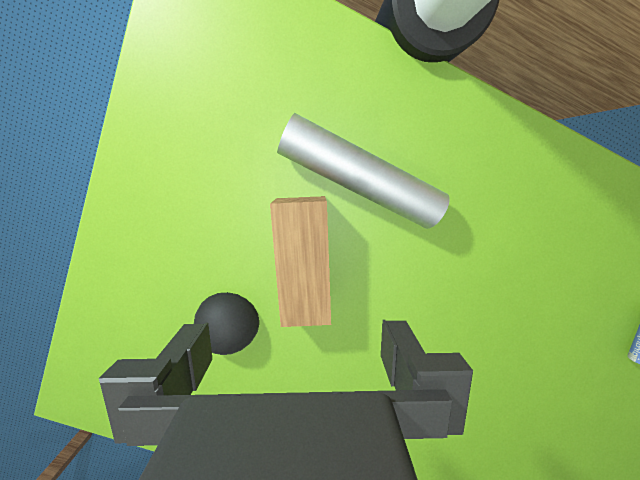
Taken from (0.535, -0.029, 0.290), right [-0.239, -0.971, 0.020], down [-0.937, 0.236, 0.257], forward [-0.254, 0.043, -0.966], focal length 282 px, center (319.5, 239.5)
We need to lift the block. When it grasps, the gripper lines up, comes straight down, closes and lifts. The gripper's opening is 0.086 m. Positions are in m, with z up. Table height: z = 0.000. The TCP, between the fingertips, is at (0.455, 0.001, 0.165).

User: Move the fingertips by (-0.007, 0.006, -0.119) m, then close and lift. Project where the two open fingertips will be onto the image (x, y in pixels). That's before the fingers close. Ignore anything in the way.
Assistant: (252, 270) and (346, 269)

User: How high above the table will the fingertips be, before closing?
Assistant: 0.046 m

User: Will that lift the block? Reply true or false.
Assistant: false

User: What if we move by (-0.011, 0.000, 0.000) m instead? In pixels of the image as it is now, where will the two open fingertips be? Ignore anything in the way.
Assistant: (218, 359) and (385, 356)

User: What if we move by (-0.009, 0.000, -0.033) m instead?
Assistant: (234, 321) and (371, 318)

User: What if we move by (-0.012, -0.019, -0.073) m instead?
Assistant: (274, 290) and (386, 288)

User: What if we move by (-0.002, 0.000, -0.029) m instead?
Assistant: (228, 315) and (370, 313)
